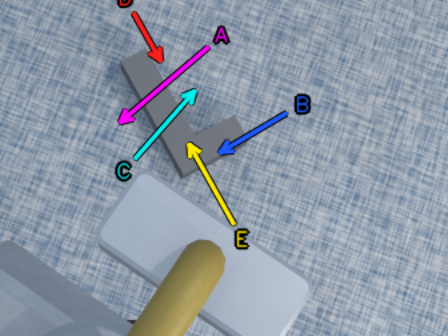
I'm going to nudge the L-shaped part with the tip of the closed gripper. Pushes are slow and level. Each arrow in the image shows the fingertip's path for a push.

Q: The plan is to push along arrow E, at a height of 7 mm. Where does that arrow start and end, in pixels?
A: From (233, 223) to (189, 144)

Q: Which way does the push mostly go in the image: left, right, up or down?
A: up

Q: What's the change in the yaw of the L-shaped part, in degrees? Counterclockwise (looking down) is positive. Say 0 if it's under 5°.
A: 0
